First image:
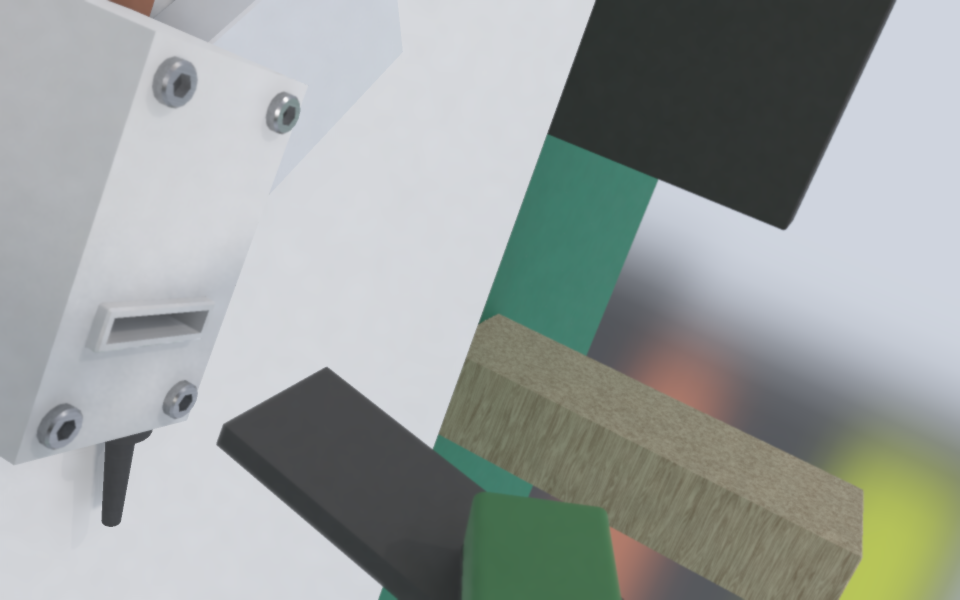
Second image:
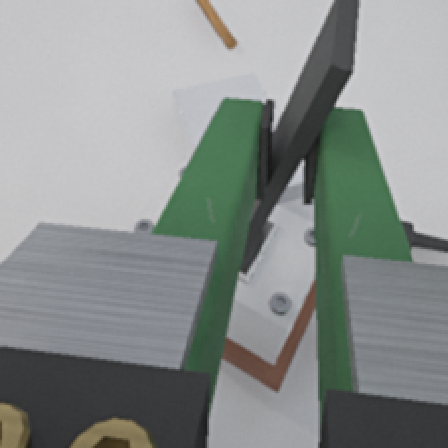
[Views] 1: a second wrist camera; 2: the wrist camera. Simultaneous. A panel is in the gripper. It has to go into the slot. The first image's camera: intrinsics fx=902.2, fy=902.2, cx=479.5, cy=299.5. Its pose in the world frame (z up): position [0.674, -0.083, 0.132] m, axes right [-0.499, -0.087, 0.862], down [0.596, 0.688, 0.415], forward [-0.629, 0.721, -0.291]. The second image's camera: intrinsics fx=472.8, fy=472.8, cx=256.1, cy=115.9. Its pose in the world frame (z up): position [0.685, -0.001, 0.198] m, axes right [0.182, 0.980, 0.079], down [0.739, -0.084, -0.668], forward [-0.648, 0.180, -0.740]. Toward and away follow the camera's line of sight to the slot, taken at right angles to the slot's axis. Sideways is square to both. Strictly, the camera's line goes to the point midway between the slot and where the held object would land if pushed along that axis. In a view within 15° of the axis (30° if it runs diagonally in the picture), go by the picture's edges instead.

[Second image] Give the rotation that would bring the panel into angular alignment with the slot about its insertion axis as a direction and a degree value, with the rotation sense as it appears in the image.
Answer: clockwise 17.3 deg

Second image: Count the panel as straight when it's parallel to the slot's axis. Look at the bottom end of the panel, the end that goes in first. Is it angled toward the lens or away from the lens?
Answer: away

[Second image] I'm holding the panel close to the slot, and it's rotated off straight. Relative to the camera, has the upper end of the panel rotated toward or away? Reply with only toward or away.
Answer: toward

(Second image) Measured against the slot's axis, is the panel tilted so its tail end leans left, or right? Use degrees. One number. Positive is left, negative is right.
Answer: -9.1

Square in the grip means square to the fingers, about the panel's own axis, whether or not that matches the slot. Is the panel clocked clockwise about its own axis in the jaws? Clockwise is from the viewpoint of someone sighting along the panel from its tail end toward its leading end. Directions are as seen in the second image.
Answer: yes

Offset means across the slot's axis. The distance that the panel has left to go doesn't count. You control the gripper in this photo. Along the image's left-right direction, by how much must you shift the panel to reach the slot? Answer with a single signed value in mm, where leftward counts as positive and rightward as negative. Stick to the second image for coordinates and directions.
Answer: -4 mm

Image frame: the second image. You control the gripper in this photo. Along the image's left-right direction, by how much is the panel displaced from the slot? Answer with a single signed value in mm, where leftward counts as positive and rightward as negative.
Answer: +4 mm

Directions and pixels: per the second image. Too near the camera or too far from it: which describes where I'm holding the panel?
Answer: Too near the camera.

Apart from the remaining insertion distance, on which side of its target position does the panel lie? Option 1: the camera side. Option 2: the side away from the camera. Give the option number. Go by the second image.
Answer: 1

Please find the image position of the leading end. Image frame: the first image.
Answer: (274, 402)

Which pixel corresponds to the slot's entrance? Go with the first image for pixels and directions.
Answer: (161, 326)

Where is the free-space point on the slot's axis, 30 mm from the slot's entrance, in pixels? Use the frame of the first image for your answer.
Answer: (318, 414)

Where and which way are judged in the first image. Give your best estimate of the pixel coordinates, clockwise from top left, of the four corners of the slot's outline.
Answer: (114, 317), (209, 310), (201, 333), (105, 344)

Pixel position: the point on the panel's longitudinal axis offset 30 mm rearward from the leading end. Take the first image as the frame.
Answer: (443, 539)

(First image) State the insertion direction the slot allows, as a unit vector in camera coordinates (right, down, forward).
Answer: [-0.86, -0.41, 0.29]

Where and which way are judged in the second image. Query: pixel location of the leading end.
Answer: (247, 221)

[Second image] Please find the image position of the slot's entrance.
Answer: (255, 246)

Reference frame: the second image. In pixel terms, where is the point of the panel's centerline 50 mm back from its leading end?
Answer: (298, 120)

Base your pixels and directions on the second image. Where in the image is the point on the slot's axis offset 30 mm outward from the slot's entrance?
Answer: (263, 198)

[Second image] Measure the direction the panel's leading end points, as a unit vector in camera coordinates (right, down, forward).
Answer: [-0.23, 0.59, 0.77]

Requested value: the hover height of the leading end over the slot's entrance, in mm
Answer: 26 mm

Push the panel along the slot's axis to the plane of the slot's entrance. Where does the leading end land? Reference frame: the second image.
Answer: (241, 262)

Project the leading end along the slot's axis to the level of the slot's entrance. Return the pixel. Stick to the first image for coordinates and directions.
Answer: (130, 321)

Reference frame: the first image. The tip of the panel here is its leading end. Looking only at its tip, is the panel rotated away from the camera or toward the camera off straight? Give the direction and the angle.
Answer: Toward the camera, 3.7°
